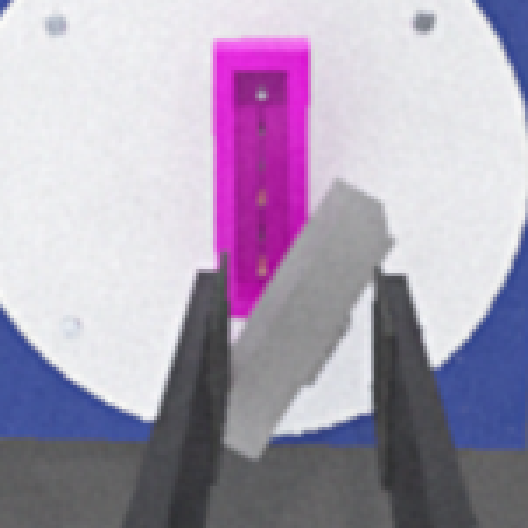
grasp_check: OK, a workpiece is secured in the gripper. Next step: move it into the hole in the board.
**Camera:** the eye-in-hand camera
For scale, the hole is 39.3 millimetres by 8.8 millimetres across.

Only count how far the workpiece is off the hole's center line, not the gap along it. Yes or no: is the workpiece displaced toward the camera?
No
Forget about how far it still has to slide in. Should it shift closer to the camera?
Yes
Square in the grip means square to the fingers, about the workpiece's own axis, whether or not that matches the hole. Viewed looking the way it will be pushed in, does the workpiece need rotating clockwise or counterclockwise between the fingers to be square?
counterclockwise
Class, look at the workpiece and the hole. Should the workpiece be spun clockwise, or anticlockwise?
anticlockwise
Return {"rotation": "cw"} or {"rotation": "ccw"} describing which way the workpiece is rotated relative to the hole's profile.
{"rotation": "cw"}
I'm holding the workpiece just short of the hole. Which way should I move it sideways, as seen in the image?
Left.
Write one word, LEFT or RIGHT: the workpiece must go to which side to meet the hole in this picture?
LEFT
